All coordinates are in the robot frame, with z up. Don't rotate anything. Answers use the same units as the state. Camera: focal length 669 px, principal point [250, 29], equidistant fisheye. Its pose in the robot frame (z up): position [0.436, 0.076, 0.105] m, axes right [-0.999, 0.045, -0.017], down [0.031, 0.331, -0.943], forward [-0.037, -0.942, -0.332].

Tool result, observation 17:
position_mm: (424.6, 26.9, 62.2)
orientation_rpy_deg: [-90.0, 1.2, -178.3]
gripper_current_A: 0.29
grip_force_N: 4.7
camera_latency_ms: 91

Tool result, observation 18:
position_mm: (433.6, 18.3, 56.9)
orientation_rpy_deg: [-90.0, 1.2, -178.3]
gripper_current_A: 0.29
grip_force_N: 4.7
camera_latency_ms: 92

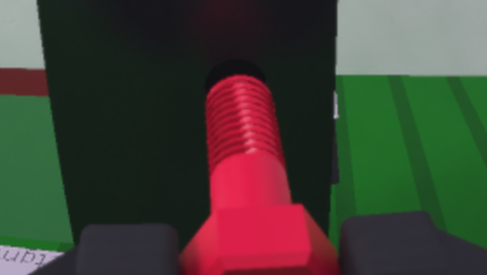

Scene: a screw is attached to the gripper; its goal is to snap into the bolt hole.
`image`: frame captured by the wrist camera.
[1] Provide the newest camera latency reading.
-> 92 ms

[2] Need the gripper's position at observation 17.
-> (424.6, 26.9, 62.2)

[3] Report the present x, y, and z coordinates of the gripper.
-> (433.6, 18.3, 56.9)

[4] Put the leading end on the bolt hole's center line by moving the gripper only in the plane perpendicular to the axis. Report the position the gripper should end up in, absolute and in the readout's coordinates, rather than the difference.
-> (433.5, 18.3, 54.4)
